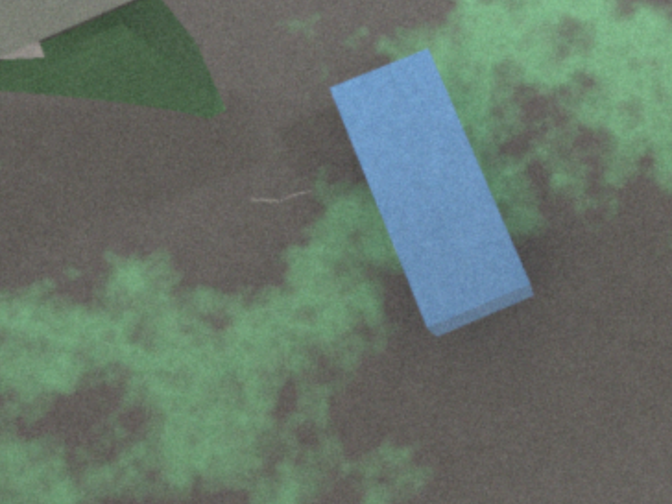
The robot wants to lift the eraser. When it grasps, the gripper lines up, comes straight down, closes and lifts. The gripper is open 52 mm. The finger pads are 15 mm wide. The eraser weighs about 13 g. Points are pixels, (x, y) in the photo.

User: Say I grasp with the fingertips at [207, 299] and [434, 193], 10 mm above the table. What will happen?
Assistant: A finger hits the eraser on the way in.
